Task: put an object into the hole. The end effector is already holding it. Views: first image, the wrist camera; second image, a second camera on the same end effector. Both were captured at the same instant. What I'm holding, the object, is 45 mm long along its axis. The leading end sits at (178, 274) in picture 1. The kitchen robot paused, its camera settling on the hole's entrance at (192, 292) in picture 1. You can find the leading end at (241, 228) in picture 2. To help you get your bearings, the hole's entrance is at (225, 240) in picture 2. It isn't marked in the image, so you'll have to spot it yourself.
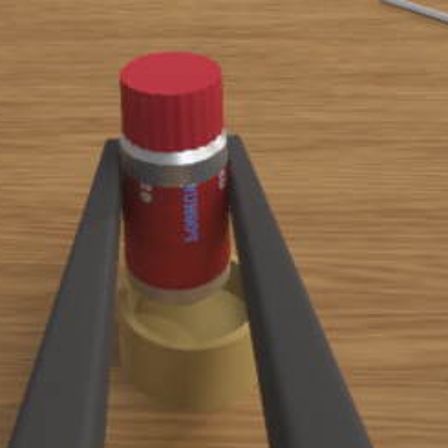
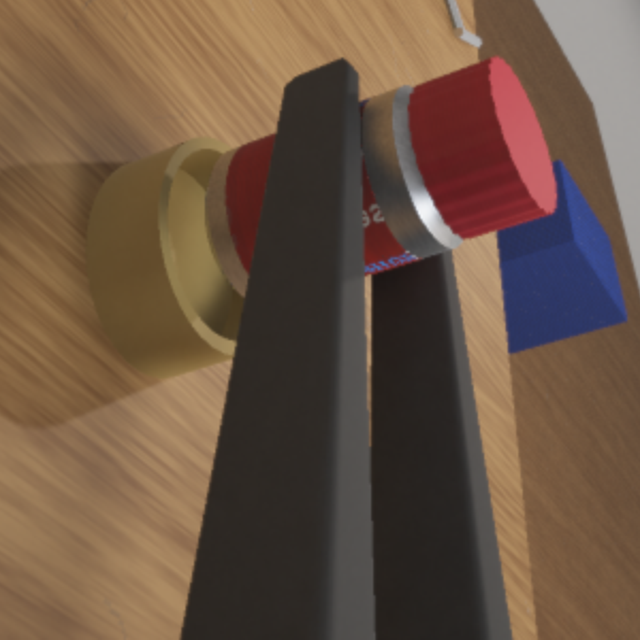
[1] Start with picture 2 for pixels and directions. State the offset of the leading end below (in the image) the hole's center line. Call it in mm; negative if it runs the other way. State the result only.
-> -0.9
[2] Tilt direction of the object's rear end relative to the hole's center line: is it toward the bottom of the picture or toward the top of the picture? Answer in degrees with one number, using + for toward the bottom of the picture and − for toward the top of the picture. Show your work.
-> Leading end at (241, 228)
30 mm back along its center line: (421, 167)
If it were straight, that would be at (421, 164)
The difference has a component of 2.0 px toward the bottom of the picture
At about 7.5 px/mm, that's 2.0 / 7.5 = 0.3 mm
Its rear end leans asin(0.3 / 30) = 1° that way, so its leading end points toward the top of the picture
Answer: +1
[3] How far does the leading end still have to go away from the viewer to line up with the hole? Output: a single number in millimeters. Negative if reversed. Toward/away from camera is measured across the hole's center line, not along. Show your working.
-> Picture 2: leading end at (241, 228), hole at (225, 240)
Picture 1: leading end at (178, 274), hole at (192, 292)
Let g be the gap along the axis, d the offset away from picture 2's camera, and s the offset downward in picture 2
s ≈ -0.9 mm
In picture 2 it looks 2.7 mm out along the axis: 0.85 g + 0.53 d = 2.7
In picture 1 it looks -3.0 mm across the axis (right is positive): 0.75 d + 0.67 s = -3.0
Solving: g = 5.2 mm, d = -3.2 mm
Answer: +3.2
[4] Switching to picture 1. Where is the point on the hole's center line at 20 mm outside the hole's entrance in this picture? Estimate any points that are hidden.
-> (189, 205)
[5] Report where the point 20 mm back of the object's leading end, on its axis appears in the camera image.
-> (174, 187)
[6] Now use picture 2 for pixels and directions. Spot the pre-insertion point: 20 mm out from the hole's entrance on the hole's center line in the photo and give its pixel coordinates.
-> (338, 200)
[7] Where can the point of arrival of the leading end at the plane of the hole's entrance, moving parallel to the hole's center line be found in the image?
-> (213, 238)
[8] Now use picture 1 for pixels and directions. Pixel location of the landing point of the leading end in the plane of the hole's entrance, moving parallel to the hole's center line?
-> (178, 297)
